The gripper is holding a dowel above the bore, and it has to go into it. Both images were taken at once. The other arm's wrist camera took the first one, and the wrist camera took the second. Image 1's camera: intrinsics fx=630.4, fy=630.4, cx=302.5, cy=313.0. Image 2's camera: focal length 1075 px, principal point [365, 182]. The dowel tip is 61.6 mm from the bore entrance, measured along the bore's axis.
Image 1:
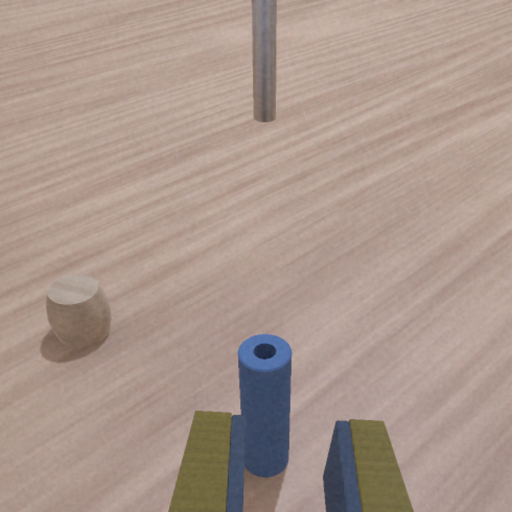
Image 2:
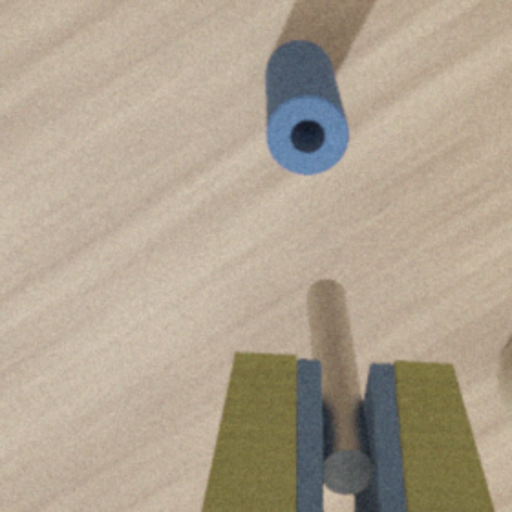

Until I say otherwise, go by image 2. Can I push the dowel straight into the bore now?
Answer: Yes. It's lined up and straight, so push it straight in.
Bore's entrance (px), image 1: [264, 351]
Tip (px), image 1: [264, 117]
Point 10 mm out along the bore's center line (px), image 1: [264, 321]
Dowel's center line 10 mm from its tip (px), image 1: [264, 63]
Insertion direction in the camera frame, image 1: [-0.03, 0.76, 0.65]
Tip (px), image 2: [326, 296]
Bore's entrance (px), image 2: [307, 136]
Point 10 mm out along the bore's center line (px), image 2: [310, 155]
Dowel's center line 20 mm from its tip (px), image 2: [337, 390]
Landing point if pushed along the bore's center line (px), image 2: [305, 135]
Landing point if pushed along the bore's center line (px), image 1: [266, 351]
